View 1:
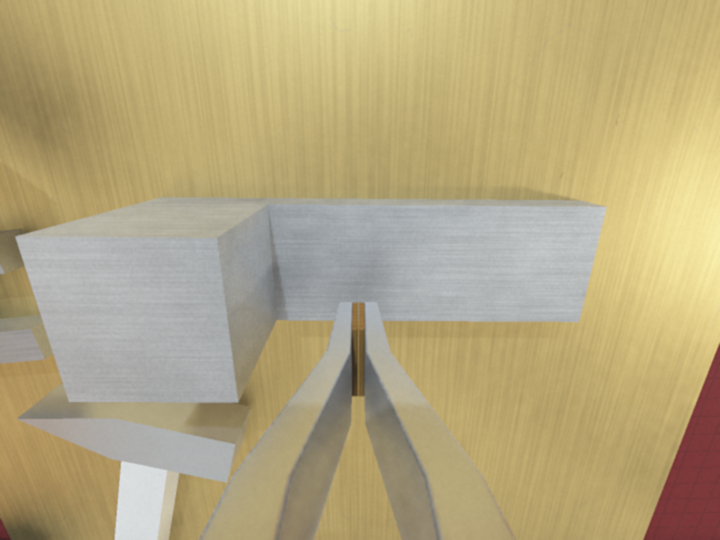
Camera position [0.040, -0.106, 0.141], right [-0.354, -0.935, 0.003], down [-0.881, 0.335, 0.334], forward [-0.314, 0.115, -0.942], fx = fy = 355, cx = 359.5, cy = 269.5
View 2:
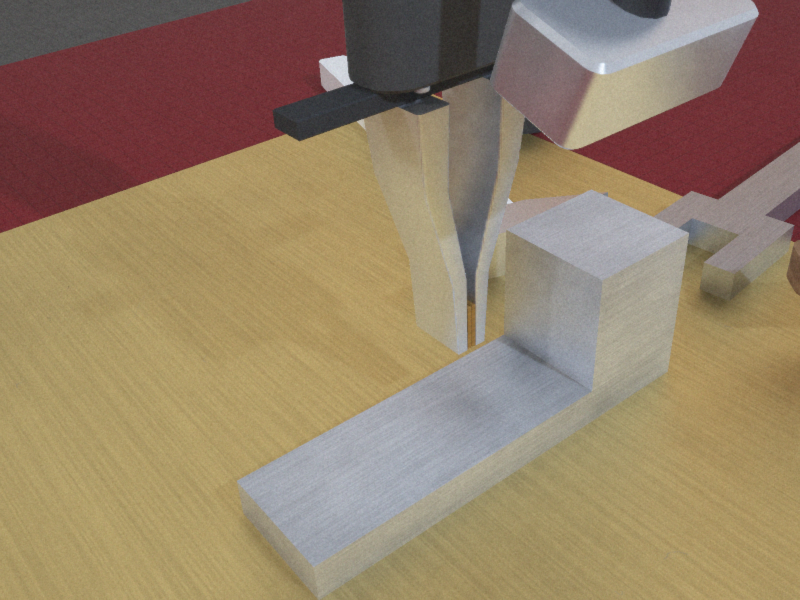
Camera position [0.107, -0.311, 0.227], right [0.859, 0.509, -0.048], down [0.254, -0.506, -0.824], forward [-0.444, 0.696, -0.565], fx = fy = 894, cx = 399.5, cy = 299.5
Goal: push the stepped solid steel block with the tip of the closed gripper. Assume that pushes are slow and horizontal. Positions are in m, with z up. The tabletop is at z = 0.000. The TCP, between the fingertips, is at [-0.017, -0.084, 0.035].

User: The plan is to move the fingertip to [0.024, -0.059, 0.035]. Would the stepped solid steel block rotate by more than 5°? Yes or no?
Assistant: No
